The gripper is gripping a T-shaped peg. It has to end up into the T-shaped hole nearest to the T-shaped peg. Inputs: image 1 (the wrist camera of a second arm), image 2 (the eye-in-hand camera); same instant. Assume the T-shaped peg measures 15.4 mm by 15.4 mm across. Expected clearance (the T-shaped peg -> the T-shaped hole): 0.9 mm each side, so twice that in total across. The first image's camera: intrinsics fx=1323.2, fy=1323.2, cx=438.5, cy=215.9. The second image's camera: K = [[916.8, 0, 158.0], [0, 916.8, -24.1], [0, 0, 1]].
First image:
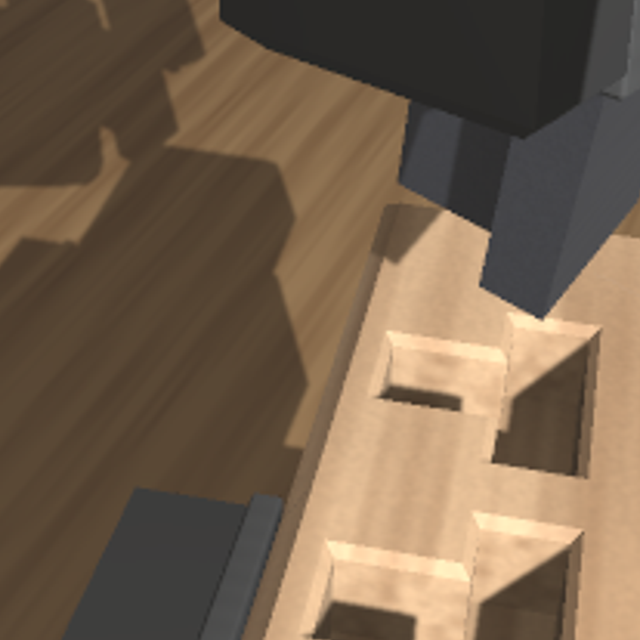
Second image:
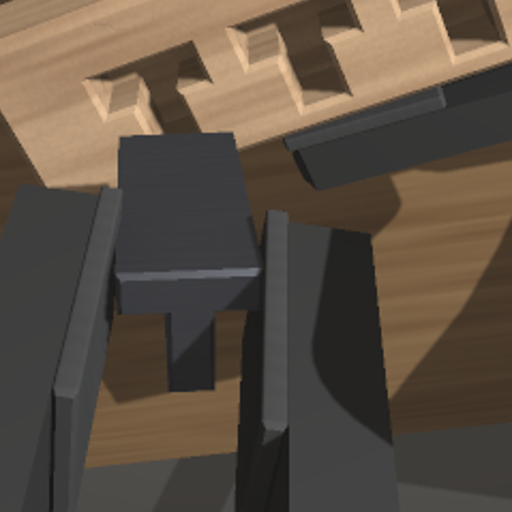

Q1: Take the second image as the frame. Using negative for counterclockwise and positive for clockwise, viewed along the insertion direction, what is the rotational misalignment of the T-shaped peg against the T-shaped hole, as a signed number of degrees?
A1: +22°
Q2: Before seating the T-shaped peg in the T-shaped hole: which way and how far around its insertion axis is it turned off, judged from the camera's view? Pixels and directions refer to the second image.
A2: clockwise 22°
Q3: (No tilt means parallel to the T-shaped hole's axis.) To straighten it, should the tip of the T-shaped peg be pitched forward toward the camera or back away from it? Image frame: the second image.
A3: The tip should be pitched forward toward the camera.
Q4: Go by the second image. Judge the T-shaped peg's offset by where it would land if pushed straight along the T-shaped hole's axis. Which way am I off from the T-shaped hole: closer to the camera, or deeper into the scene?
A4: Closer to the camera.
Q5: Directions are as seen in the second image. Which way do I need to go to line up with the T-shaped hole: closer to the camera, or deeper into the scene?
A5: Deeper into the scene.
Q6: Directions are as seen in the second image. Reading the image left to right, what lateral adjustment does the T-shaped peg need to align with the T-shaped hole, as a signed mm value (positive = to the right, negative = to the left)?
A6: -3.3 mm
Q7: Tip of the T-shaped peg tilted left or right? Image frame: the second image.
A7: Left
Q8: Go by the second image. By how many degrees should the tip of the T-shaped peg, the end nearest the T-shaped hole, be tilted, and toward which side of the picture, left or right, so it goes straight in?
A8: 4° to the right
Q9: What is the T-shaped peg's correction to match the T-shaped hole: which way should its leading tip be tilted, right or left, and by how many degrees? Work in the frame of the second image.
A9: Right, 4 degrees
